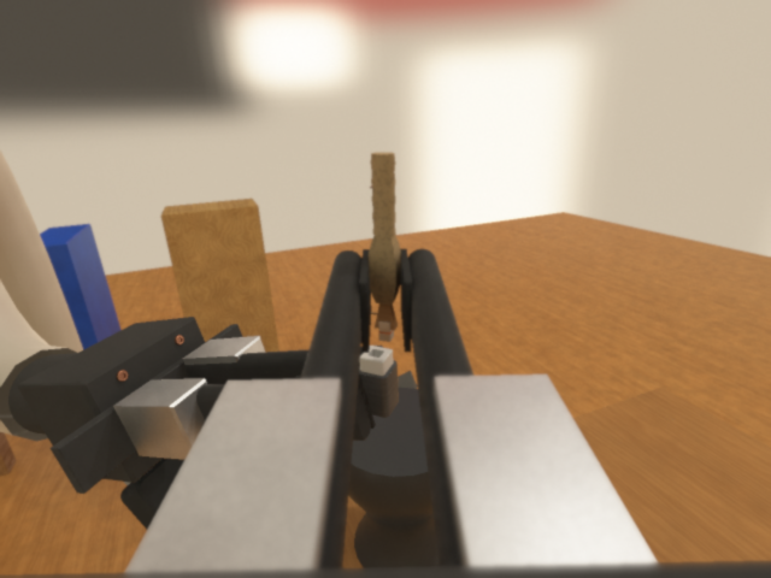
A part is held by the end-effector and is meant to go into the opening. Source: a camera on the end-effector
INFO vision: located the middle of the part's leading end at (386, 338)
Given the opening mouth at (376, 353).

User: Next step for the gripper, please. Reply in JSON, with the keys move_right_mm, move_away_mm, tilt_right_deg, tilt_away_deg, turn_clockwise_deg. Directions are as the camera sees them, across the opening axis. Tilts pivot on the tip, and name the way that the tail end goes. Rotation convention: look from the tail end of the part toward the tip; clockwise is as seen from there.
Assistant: {"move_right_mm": -4.1, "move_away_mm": 3.0, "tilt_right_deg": -2, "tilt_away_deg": 1, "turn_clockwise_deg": 7}

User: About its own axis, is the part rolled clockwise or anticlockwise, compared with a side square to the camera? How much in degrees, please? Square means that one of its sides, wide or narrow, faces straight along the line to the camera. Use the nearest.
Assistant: Can't tell exactly from this view: somewhere between 57° clockwise and 13° clockwise. I'd look again from closer, or from another side.

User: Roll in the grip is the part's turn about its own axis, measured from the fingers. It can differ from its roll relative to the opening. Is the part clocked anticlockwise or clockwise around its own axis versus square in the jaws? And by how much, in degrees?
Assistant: Unclear from this view: probably between 42° clockwise and 3° anticlockwise. A closer look or another angle would help.
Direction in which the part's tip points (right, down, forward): [0.02, 0.91, 0.41]
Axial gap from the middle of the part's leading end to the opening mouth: 8 mm
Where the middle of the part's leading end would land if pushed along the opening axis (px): (387, 356)
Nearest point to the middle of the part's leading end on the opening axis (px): (375, 335)
